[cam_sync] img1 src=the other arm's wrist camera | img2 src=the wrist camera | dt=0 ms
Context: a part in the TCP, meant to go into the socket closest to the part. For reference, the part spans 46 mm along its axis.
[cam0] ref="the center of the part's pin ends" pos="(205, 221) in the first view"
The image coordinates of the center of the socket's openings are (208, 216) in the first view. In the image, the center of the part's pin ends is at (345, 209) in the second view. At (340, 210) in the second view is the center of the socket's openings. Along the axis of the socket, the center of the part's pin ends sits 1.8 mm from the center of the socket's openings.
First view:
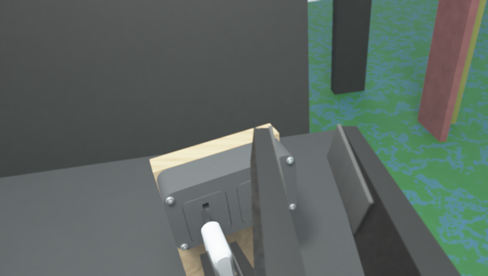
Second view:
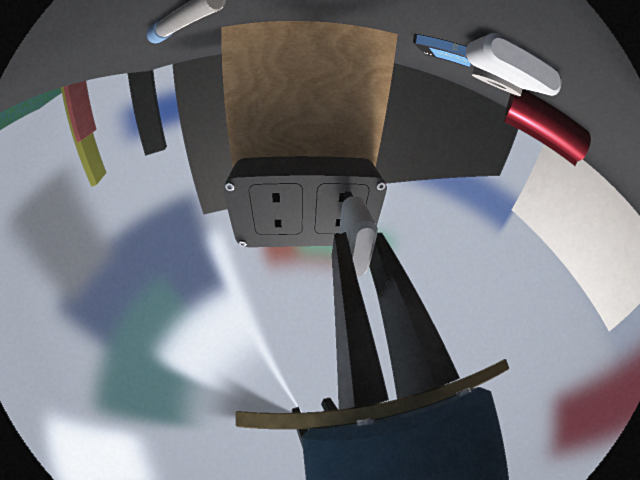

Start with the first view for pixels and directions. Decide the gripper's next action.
Swing the part's back end 7° towards the camera, pivoting on its tip. Move the part 0.0032 m right and 0.0017 m towards the camera. Then guide it straight in.
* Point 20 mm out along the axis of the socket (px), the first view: (215, 234)
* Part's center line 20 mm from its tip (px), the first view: (213, 241)
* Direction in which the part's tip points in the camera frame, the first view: [-0.37, -0.56, 0.74]
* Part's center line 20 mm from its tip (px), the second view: (351, 226)
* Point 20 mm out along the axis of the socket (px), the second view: (345, 229)
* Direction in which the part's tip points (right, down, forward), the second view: [-0.09, -0.61, 0.79]
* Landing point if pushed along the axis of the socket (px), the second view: (345, 208)
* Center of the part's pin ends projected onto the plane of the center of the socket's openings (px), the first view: (205, 220)
